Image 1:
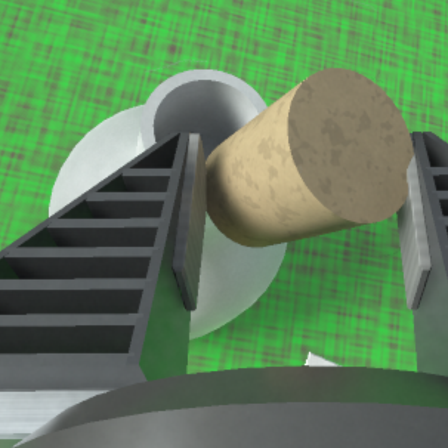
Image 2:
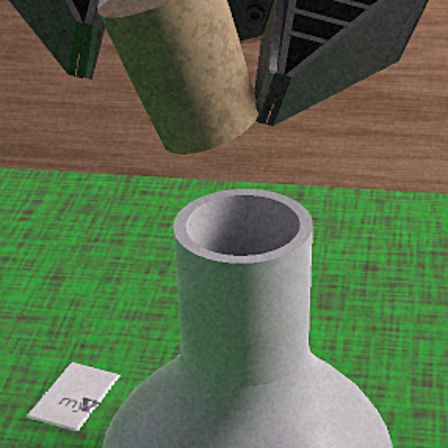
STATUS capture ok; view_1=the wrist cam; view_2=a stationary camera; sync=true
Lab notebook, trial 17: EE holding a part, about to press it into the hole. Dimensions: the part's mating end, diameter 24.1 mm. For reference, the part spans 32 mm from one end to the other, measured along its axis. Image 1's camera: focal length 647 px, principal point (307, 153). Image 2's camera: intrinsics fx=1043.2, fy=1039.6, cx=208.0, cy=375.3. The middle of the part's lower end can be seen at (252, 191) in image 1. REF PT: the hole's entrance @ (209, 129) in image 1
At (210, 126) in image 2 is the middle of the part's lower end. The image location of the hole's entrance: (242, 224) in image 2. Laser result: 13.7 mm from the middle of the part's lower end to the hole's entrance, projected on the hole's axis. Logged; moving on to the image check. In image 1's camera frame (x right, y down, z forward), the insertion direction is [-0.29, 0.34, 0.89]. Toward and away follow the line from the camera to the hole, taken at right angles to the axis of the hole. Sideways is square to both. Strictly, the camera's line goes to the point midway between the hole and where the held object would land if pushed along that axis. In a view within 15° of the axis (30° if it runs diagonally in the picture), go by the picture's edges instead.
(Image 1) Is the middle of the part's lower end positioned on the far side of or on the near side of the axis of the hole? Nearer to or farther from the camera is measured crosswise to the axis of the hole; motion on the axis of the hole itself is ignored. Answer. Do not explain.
near side

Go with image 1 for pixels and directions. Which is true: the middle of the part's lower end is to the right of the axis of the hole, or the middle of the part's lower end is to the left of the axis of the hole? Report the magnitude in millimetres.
14 mm right

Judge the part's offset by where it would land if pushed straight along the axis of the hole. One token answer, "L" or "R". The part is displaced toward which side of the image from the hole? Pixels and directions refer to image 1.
R

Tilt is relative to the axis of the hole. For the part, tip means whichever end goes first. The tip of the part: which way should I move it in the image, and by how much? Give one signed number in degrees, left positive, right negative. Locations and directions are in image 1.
-17.0°

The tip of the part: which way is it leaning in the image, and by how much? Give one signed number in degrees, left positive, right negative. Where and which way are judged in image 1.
17.0°
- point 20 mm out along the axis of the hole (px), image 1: (225, 90)
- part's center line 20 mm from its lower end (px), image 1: (311, 163)
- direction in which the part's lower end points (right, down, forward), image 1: [-0.57, 0.28, 0.77]
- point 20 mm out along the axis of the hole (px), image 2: (241, 138)
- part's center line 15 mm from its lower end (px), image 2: (186, 63)
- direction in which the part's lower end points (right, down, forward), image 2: [0.34, 0.74, 0.58]
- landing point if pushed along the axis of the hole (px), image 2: (212, 181)
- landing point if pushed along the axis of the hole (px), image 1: (238, 210)
